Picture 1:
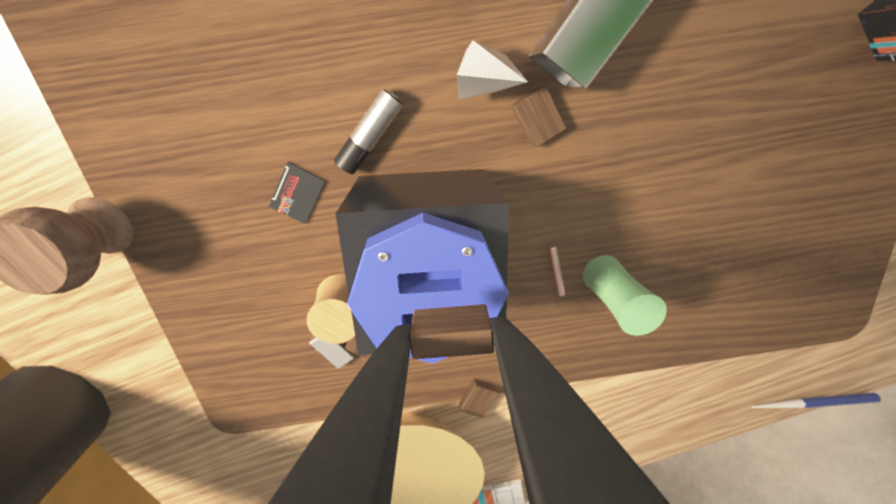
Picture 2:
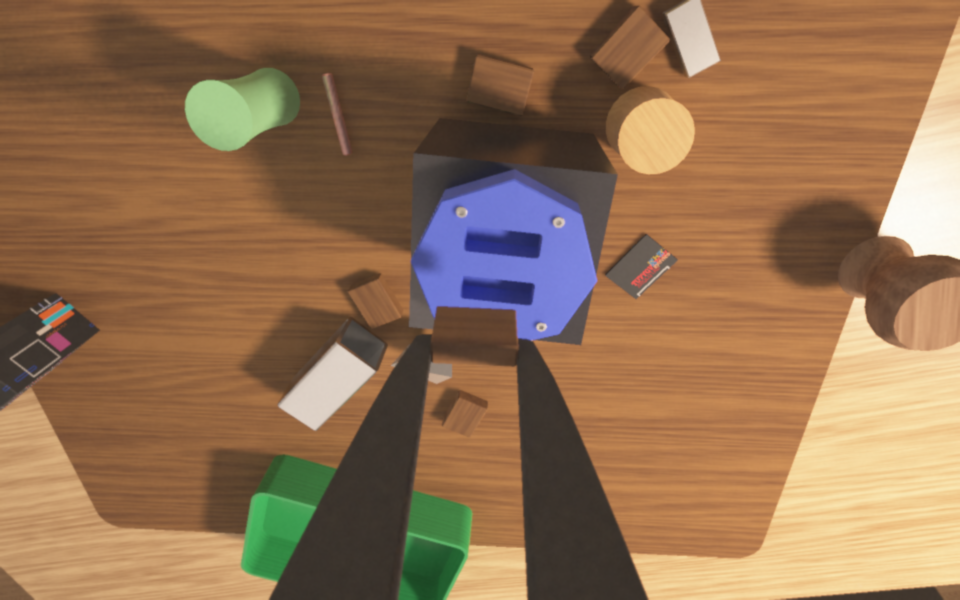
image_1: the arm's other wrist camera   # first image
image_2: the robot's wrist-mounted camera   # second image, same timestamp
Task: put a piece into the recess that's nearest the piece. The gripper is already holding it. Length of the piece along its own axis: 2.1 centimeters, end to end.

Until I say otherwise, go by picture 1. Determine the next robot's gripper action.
Swing the piece's rear end 2.8° to the right and 5.9° away from the viewer, pivoting on its leading end. Turn it 2.3° clockwise, as seen from its rear end. Shift the piece 7 mm to the left and 2 mm toward the viewer. Then slide it straight in.
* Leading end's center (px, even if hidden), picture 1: (450, 316)
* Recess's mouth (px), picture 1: (430, 282)
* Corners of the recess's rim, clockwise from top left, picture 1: (396, 273), (463, 269), (464, 289), (398, 294)
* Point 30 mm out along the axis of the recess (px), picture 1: (433, 320)
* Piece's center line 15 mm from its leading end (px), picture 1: (451, 336)
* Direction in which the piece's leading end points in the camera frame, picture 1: [0.00, -0.29, 0.96]
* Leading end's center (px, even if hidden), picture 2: (475, 316)
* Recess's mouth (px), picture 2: (497, 290)
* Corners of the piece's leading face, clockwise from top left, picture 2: (438, 306), (514, 309), (512, 326), (438, 323)
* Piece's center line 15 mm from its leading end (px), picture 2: (474, 343)
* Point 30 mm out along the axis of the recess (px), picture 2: (493, 330)
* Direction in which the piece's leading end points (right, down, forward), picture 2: [0.02, -0.57, 0.82]
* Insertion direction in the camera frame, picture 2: [0.07, -0.48, 0.87]
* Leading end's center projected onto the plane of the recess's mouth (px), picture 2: (480, 284)
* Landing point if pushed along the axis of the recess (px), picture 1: (446, 285)
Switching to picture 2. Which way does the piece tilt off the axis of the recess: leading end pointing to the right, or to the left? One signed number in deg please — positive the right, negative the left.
-3.0
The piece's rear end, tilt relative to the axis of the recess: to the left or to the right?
Right
